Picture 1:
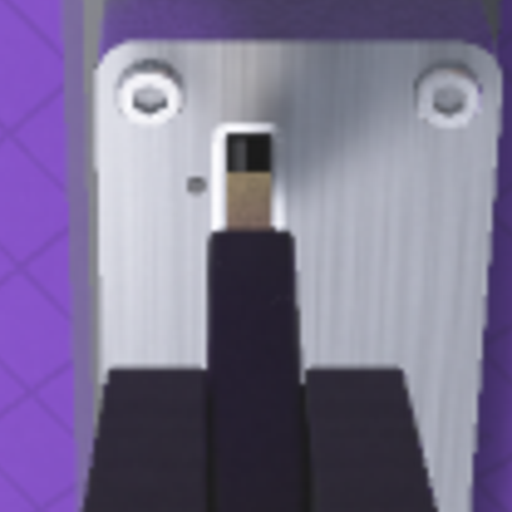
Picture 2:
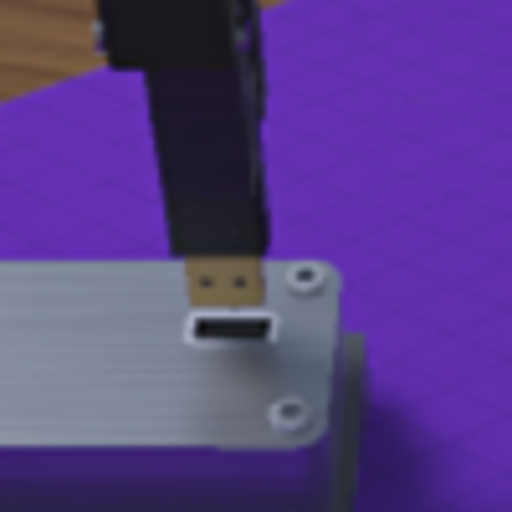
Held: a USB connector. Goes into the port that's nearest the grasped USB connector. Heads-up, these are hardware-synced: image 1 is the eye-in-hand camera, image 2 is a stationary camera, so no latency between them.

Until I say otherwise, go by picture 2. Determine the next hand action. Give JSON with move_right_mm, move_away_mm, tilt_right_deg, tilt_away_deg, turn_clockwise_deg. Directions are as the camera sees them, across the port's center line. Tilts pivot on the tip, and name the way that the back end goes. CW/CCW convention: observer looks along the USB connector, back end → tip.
{"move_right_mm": 0.0, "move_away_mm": -0.1, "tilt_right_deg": 0, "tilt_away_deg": 0, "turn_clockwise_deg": 0}
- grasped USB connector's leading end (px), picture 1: [248, 222]
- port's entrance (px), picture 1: [248, 184]
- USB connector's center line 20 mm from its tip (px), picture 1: [251, 347]
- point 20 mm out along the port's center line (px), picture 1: [251, 302]
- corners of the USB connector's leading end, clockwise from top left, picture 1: [226, 170], [271, 170], [269, 272], [225, 272]
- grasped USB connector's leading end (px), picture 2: [227, 297]
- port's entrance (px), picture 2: [231, 328]
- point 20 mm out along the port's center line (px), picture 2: [220, 237]
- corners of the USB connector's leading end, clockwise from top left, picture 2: [192, 287], [266, 287], [264, 307], [189, 307]
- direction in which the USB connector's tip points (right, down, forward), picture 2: [0.07, 0.79, 0.60]
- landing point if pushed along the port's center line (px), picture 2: [231, 327]
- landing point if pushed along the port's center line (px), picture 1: [247, 184]
